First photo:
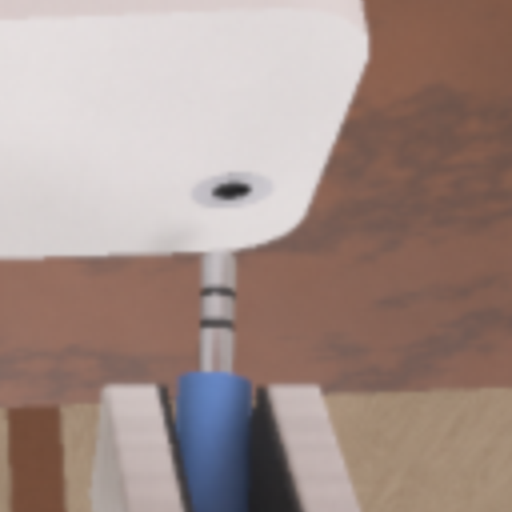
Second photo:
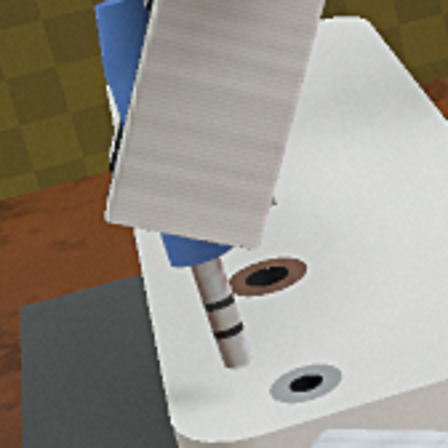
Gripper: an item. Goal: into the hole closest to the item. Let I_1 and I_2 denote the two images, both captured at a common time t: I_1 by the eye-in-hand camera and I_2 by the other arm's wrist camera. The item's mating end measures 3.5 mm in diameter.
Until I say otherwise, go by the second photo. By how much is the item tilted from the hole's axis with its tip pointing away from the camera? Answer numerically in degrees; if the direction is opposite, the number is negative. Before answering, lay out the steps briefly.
If it were straight, the item would be seen about 63° from end-on
It's seen about 71° from end-on
Its tail end leans 71 - 63 = 8° farther from the camera, so its tip points closer to the camera
Answer: -8
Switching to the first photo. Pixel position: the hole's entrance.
(231, 190)
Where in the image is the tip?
(219, 254)
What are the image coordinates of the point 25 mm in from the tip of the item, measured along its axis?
(210, 489)
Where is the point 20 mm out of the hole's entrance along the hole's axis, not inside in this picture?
(254, 375)
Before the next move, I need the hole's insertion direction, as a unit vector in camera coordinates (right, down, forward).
[0.00, -0.88, 0.48]
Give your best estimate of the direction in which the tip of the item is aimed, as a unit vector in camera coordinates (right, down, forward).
[0.13, -0.90, 0.41]
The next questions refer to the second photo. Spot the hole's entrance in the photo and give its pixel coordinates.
(306, 383)
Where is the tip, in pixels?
(240, 365)
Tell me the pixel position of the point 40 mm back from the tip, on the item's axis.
(128, 34)
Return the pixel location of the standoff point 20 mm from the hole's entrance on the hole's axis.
(266, 230)
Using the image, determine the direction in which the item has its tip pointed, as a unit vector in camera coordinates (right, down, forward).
[0.25, 0.93, 0.28]
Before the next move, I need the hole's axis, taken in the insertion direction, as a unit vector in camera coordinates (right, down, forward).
[0.16, 0.91, 0.39]
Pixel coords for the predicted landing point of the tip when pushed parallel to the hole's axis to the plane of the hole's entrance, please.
(248, 396)
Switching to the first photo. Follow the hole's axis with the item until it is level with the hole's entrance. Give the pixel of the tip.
(215, 217)
